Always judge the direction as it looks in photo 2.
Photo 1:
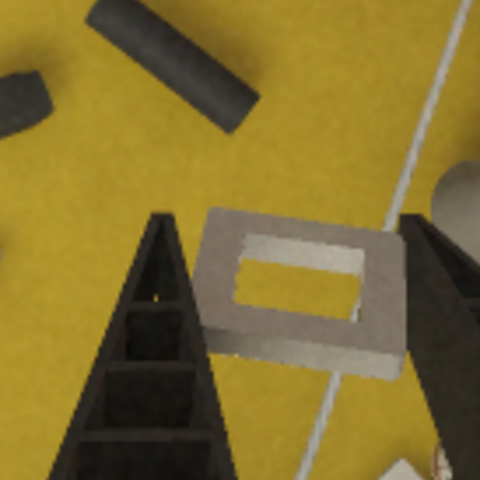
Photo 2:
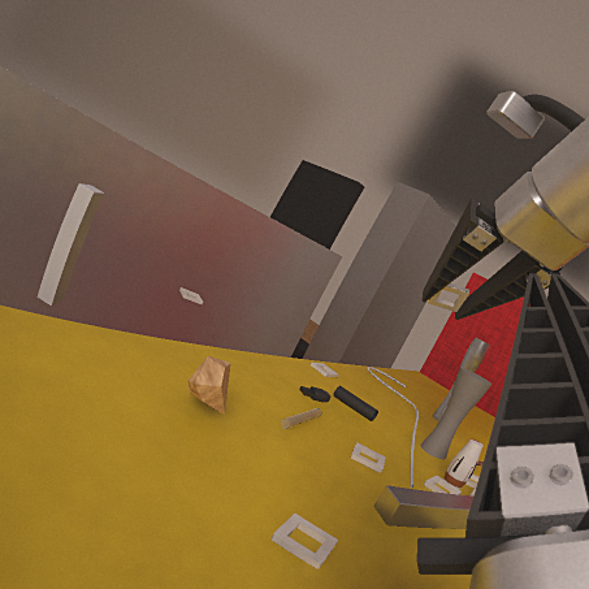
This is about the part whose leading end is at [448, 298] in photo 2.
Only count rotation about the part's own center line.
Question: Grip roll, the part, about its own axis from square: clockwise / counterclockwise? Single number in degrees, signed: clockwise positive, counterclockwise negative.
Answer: -15
